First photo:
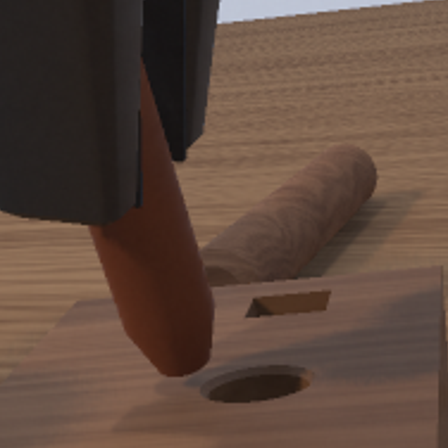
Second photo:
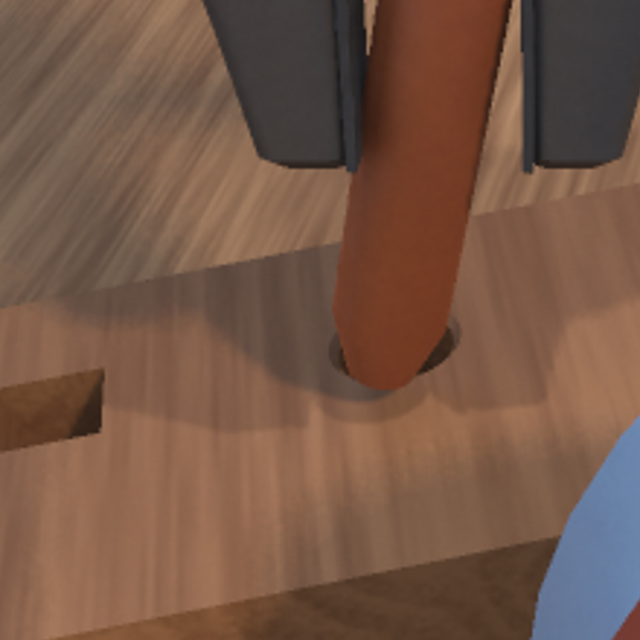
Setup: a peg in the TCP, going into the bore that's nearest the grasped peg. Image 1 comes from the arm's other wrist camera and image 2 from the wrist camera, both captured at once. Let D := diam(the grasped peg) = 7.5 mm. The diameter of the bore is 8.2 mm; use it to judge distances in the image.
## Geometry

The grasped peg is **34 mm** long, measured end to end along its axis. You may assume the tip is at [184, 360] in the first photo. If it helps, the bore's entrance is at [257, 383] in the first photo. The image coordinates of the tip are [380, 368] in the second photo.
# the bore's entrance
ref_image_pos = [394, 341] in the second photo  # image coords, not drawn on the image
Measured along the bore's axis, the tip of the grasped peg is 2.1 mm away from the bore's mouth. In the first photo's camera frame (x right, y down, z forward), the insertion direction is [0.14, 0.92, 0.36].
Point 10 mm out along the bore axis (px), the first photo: [241, 261]
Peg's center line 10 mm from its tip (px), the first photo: [150, 256]
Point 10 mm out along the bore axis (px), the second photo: [365, 218]
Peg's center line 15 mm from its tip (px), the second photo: [414, 177]
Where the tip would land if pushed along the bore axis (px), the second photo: [386, 393]
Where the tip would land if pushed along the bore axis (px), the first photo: [187, 385]

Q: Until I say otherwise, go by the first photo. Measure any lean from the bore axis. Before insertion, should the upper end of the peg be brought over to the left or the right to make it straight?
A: right

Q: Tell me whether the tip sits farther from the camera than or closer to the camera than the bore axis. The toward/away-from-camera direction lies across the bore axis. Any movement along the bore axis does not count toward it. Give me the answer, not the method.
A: Farther

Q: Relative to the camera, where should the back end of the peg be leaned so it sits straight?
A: Away from the camera

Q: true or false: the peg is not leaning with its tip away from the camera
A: false

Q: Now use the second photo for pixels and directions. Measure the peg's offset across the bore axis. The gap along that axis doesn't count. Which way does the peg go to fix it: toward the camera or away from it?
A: Away from the camera, 5.8 mm.

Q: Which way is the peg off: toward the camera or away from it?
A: Toward the camera, 5.8 mm.
